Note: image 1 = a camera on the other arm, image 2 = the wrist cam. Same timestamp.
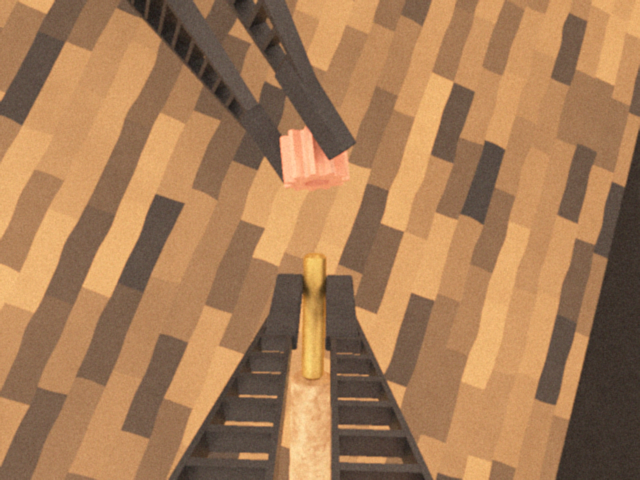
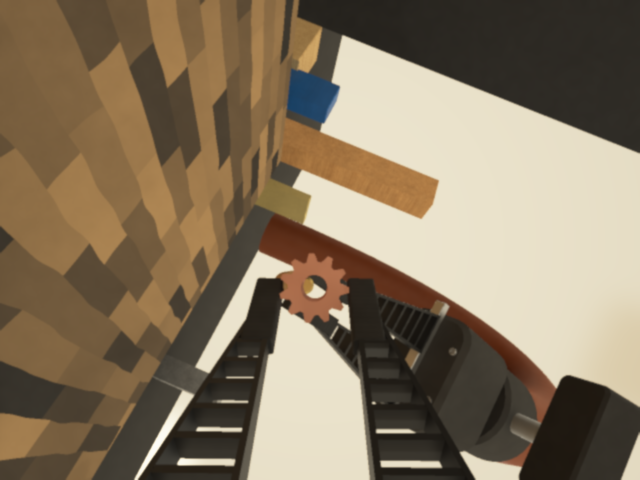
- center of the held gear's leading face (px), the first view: [316, 182]
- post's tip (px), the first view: [315, 253]
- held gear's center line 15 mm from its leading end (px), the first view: [312, 145]
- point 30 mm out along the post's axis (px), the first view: [316, 176]
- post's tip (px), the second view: [305, 285]
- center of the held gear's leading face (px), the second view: [315, 286]
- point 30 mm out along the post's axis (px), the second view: [316, 286]
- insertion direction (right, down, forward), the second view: [-0.19, 0.11, 0.98]
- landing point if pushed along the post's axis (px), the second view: [305, 285]
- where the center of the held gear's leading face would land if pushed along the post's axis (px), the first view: [315, 253]
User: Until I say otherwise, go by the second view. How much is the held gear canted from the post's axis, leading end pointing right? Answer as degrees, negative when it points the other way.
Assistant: 12
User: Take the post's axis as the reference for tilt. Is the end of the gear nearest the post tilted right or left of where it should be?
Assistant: right
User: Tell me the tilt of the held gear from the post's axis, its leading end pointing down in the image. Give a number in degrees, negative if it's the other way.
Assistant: -1
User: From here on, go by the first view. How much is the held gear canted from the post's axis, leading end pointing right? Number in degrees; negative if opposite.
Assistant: 7
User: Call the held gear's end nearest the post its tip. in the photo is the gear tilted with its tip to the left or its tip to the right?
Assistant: right
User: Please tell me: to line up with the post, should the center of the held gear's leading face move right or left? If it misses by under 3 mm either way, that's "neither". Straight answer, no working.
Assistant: neither
